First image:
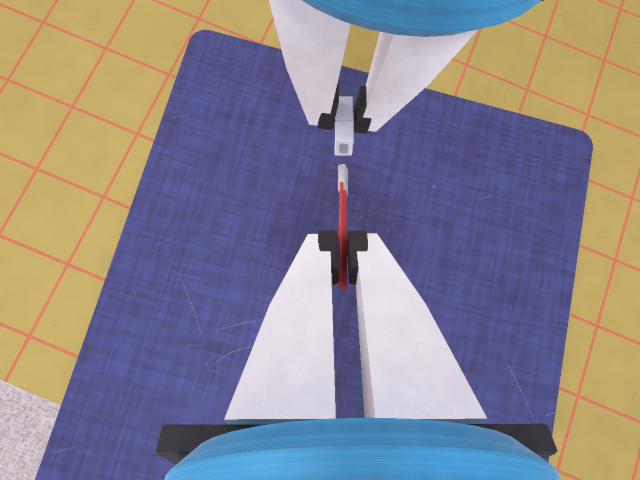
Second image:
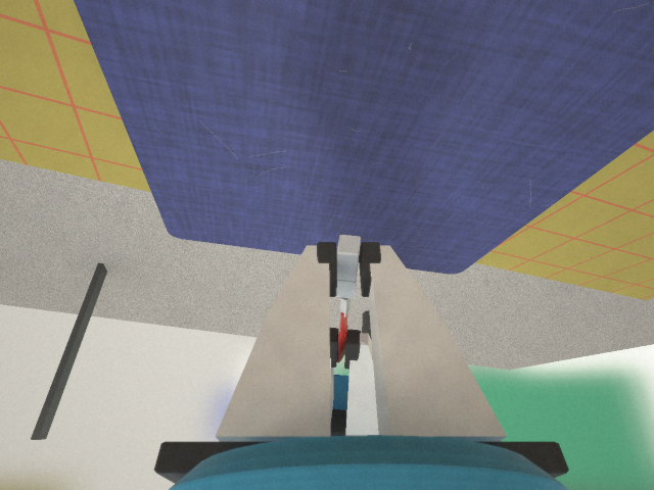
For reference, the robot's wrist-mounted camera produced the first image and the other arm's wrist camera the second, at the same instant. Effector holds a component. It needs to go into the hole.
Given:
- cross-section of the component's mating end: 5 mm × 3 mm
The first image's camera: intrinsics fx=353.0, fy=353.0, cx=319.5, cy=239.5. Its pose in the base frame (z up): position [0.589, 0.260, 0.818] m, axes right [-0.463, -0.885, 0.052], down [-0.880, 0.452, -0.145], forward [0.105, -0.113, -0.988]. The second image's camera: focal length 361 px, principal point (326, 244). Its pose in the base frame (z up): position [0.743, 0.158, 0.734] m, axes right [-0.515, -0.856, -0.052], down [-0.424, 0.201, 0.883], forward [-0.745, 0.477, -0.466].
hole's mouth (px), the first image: (343, 148)
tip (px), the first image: (343, 167)
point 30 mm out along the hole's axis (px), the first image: (343, 214)
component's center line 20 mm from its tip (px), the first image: (343, 211)
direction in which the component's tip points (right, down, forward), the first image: [0.03, -0.90, 0.43]
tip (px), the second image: (345, 294)
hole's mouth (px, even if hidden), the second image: (345, 288)
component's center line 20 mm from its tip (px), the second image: (343, 322)
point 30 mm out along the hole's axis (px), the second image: (343, 331)
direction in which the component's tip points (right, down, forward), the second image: [0.01, -0.70, -0.71]
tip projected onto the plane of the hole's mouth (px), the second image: (346, 283)
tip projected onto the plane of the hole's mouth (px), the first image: (343, 153)

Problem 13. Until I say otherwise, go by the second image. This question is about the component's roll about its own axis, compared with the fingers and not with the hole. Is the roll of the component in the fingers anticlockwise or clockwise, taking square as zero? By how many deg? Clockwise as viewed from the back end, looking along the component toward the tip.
17.0° anticlockwise

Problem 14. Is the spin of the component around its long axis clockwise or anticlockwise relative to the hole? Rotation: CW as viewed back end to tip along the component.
anticlockwise

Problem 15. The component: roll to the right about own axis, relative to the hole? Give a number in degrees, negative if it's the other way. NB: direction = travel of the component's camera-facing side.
-16.7

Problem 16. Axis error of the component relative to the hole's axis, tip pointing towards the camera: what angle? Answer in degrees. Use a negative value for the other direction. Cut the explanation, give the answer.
0.0

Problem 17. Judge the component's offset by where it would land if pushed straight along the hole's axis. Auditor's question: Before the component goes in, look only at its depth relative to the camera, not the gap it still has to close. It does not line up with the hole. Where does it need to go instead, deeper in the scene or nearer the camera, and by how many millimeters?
Nearer the camera, 3 mm

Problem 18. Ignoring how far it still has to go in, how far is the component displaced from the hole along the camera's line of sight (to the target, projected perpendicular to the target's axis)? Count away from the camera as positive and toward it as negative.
+3 mm

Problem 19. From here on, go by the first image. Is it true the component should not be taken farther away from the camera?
Yes

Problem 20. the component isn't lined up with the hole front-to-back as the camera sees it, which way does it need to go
forward, toward the camera
